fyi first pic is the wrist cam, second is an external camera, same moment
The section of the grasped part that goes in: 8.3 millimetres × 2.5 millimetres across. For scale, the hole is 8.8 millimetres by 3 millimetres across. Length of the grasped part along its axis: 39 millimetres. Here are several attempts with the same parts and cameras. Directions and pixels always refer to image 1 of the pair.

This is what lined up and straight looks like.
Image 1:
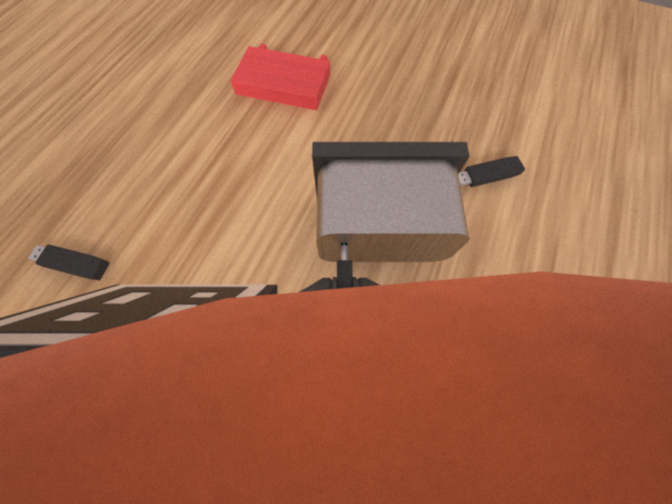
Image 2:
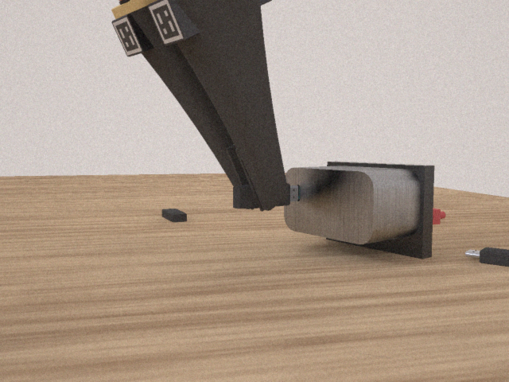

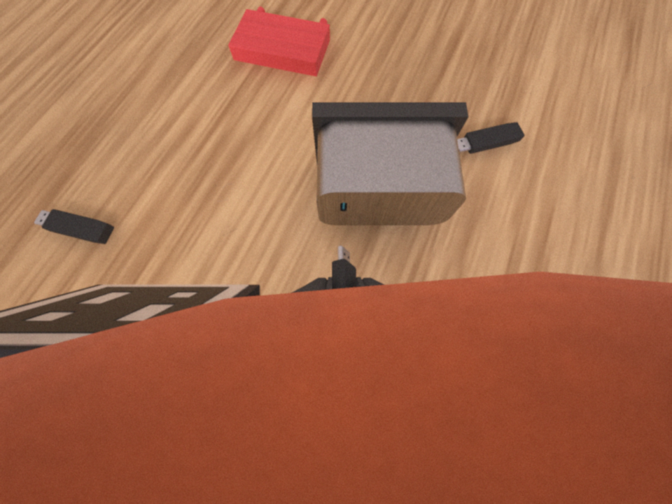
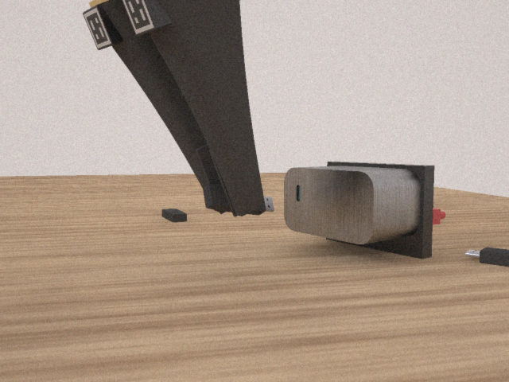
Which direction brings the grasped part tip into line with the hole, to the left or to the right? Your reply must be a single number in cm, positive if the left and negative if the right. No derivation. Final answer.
0.0

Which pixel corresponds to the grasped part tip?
(343, 249)

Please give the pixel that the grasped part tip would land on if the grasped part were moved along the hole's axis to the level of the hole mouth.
(343, 211)

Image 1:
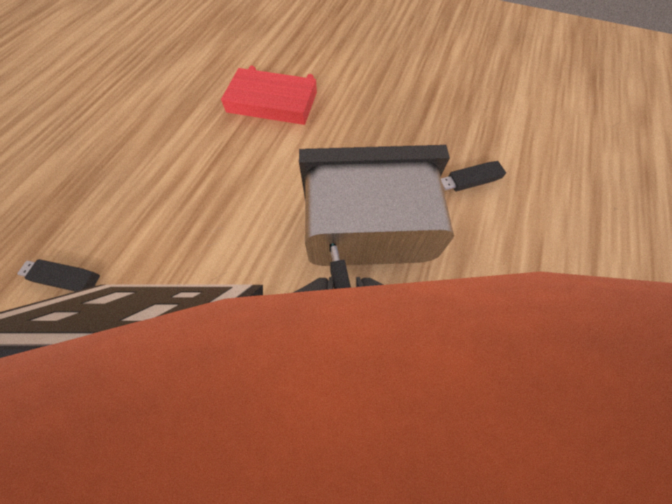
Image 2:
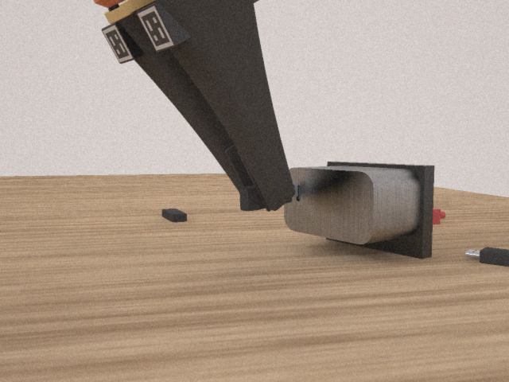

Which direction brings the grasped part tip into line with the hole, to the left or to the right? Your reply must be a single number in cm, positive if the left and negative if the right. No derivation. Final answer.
0.0

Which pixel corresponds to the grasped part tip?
(333, 249)

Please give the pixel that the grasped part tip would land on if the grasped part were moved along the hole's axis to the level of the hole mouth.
(333, 245)

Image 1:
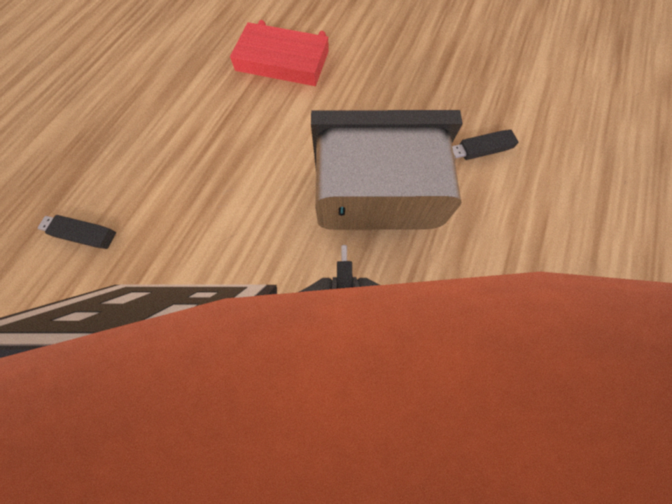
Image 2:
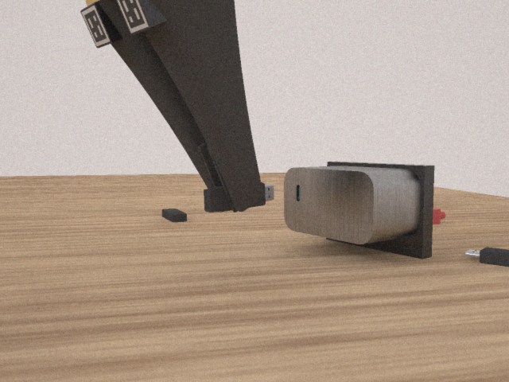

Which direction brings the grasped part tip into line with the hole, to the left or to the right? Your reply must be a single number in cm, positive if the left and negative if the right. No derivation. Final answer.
0.1

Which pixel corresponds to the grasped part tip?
(343, 247)

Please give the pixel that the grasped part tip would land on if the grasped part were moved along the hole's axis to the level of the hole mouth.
(343, 209)
